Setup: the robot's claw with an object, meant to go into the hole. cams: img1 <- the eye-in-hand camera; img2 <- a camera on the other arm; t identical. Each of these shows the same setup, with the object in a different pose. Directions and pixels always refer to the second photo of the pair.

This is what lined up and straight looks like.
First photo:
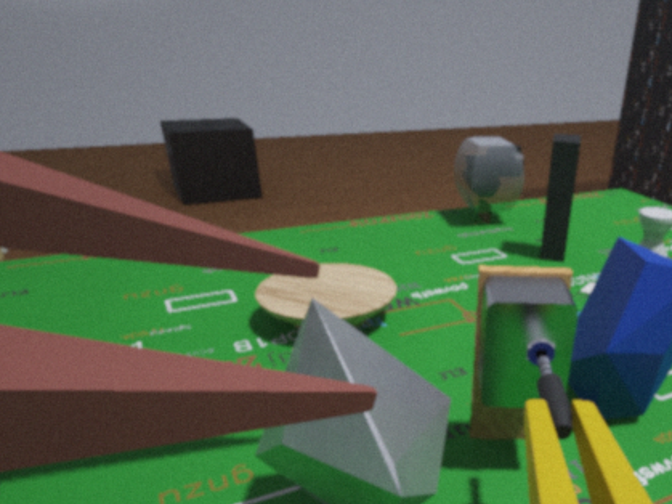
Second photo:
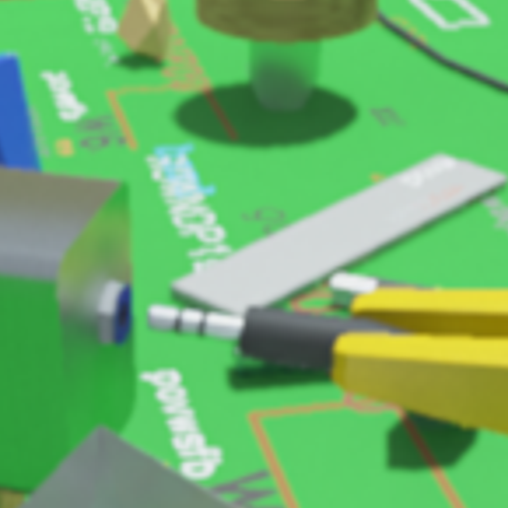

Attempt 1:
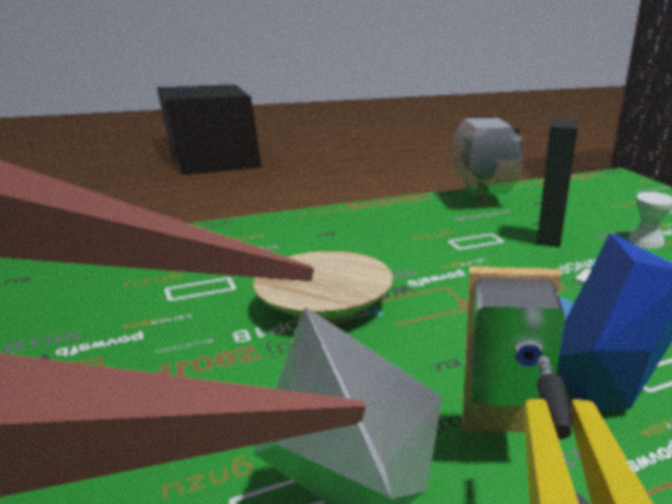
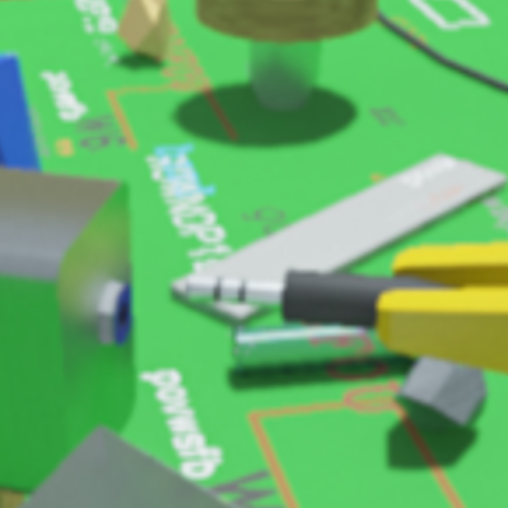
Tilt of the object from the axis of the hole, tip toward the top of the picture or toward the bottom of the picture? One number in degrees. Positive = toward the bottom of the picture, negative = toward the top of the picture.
3
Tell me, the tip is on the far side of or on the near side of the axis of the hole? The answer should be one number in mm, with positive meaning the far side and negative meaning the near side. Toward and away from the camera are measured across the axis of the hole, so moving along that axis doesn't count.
0.7
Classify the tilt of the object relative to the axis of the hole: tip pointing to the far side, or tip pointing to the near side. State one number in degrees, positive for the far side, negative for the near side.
1
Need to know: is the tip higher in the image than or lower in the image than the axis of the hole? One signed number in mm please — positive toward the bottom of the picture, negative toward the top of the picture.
-4.9
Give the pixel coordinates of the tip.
(188, 287)

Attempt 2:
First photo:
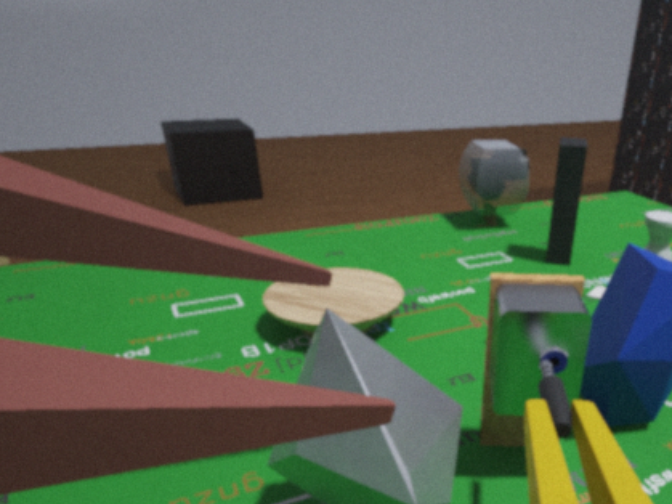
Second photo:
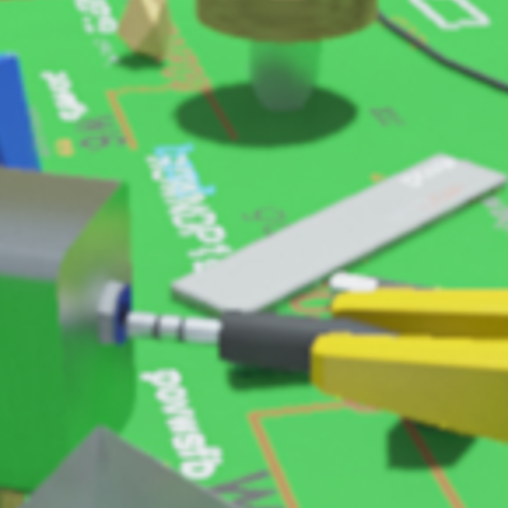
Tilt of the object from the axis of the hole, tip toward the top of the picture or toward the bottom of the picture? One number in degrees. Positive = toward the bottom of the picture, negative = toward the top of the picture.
2
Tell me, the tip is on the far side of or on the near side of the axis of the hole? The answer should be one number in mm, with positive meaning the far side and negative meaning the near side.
-2.8
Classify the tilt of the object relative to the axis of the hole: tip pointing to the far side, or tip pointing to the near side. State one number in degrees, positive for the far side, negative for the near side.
3
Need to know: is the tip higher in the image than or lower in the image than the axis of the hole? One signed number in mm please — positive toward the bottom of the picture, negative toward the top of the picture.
1.3
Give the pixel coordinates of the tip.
(128, 325)

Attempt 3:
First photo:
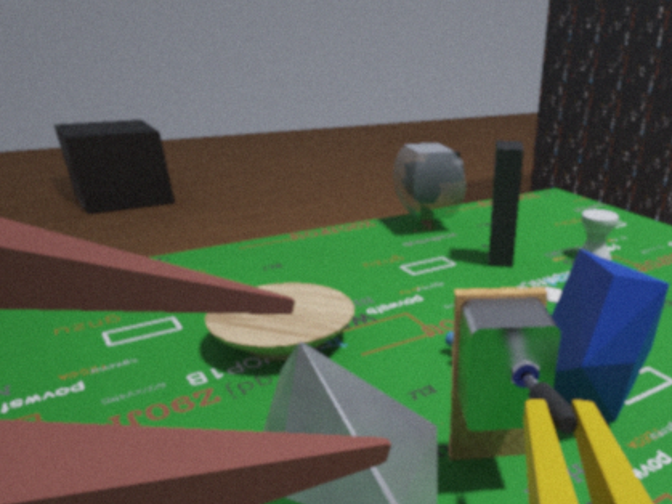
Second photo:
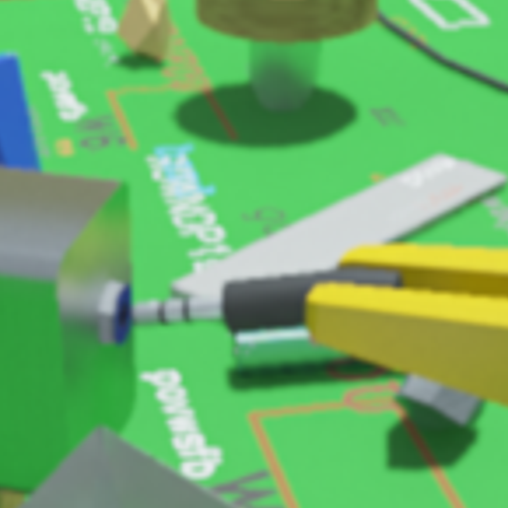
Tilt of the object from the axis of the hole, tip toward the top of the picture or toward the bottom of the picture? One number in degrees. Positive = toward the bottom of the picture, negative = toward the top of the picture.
12
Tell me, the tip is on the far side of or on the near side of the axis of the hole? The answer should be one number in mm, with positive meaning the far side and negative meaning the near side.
0.0
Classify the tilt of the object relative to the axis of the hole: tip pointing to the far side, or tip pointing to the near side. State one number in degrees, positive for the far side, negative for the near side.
6
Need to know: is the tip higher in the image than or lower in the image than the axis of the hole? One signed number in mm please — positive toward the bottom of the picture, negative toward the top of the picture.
0.0
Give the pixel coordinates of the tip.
(135, 316)

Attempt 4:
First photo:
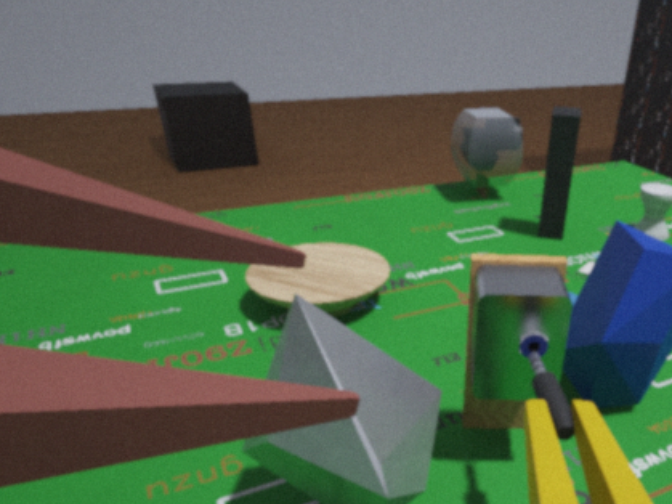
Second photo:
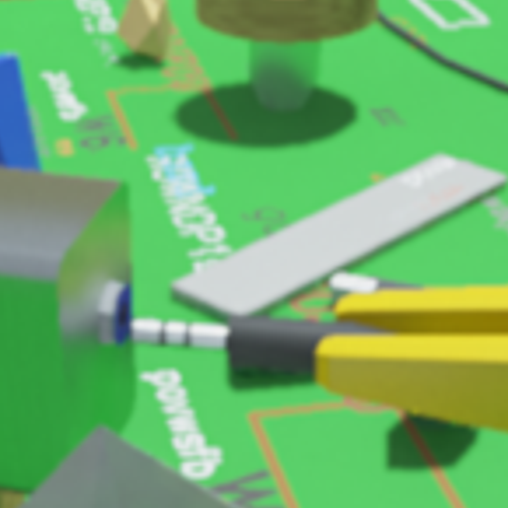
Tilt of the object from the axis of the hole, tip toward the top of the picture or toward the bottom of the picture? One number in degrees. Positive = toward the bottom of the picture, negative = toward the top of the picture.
3
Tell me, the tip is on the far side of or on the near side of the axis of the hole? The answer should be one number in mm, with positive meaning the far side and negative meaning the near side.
1.3
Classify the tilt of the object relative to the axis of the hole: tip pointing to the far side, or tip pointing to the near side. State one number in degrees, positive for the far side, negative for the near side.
-5
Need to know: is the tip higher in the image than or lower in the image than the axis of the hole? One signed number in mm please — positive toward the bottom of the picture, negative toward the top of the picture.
2.3
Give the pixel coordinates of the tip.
(132, 332)

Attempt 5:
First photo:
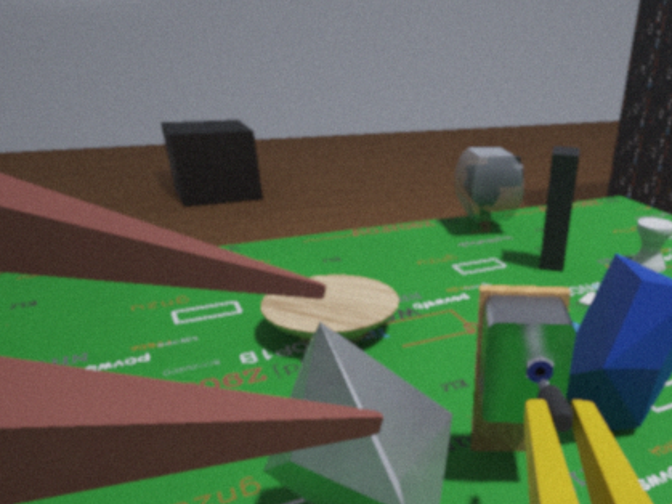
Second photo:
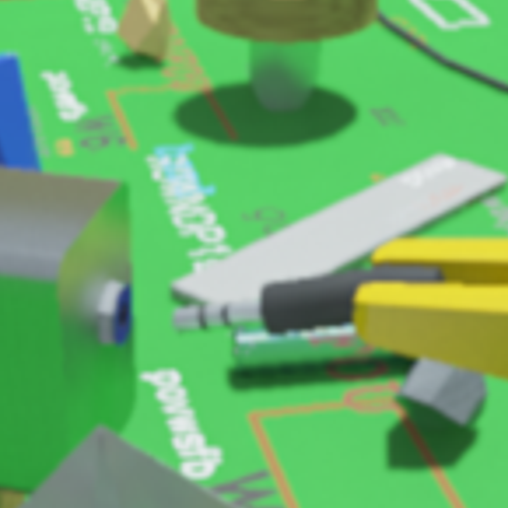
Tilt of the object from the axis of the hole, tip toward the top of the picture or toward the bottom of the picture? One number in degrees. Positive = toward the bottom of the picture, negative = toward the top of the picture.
14
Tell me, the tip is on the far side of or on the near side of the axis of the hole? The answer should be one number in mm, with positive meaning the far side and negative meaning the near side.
0.0
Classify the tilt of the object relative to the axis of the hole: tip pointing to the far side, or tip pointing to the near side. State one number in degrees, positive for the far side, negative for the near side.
10
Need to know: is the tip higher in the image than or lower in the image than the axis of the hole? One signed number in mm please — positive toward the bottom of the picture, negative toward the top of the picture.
0.0
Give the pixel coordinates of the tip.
(175, 321)
